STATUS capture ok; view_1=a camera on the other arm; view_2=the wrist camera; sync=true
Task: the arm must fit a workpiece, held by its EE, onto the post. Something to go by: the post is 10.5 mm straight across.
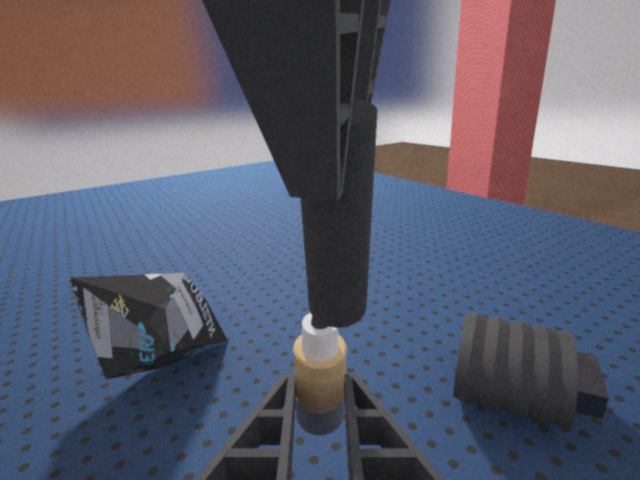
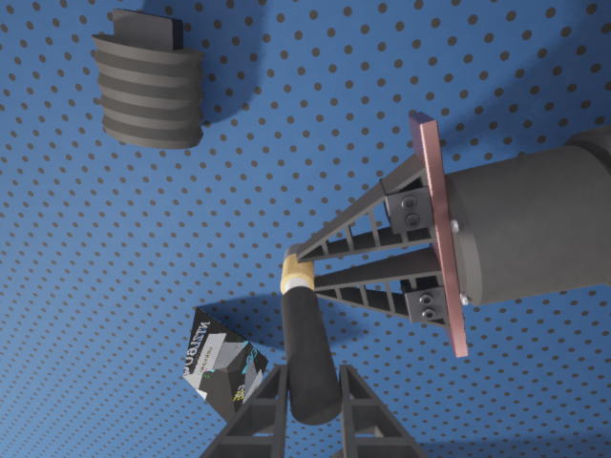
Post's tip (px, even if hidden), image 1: [320, 305]
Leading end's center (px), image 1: [337, 305]
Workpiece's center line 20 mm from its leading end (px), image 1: [336, 243]
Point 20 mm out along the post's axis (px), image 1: [320, 239]
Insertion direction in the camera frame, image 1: [0.00, 0.86, 0.50]
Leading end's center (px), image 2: [299, 301]
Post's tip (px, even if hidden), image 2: [295, 307]
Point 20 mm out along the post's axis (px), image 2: [293, 341]
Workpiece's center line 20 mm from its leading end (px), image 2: [305, 335]
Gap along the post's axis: 2.3 mm
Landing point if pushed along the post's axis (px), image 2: [299, 297]
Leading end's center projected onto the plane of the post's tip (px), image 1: [337, 312]
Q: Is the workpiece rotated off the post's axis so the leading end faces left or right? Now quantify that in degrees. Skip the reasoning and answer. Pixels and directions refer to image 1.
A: 2 degrees right
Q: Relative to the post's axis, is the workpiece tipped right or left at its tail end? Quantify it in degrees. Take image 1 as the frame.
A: 2 degrees left
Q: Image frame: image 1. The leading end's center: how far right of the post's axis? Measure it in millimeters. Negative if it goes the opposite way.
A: +4.4
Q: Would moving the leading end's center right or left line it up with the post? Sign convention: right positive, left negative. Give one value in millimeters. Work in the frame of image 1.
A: -4.4
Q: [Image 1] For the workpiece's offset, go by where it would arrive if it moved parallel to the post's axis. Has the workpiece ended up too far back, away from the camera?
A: No
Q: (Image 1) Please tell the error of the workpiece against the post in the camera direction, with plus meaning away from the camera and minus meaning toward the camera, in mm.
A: -2.6 mm
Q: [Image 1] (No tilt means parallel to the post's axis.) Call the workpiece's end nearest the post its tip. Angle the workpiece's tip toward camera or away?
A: toward
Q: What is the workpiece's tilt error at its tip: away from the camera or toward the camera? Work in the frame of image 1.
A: The tip is off by 7° away from the camera.
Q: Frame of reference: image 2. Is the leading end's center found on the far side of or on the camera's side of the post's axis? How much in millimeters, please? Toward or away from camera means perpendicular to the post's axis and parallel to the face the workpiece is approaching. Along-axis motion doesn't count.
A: 5.0 mm to the camera's side
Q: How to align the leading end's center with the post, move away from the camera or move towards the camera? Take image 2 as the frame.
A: Away
